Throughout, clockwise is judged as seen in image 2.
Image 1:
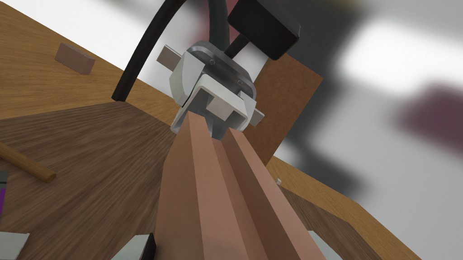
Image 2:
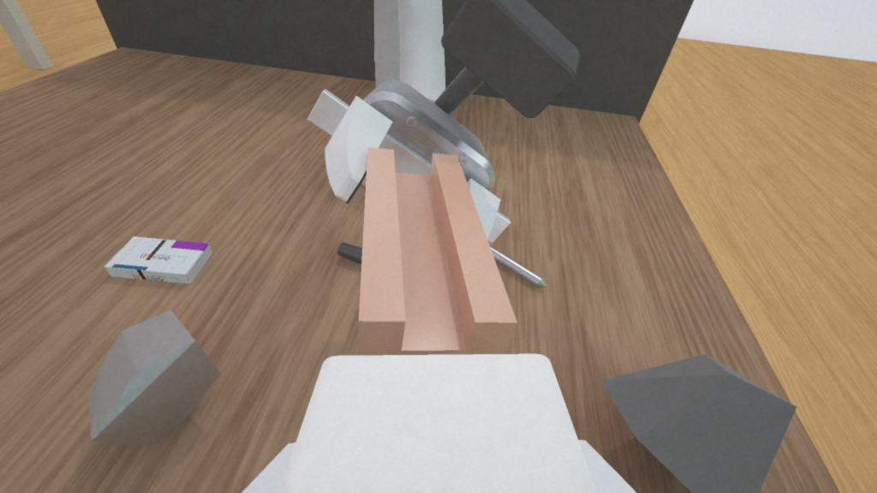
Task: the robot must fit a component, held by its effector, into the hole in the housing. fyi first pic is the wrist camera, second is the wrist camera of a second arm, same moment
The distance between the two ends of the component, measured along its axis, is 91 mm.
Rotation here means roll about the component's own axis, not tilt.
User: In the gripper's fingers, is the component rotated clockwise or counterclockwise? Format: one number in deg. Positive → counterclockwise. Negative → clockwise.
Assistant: 28
